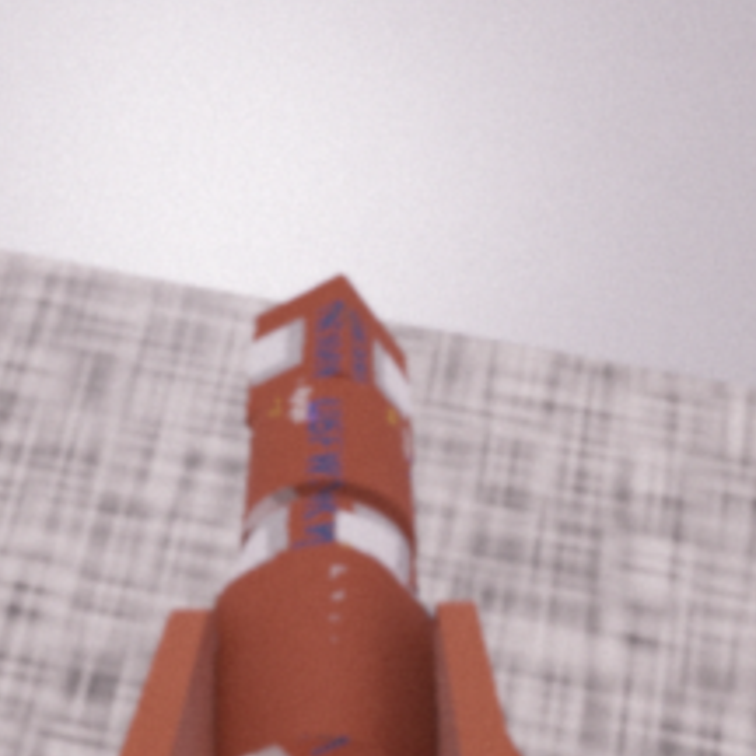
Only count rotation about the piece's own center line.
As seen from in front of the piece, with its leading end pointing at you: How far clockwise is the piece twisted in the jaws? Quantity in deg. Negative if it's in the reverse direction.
30.1
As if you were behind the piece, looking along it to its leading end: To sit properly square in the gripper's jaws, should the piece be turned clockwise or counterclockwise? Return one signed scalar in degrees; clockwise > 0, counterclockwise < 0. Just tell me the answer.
30.1
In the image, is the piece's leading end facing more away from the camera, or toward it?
Away
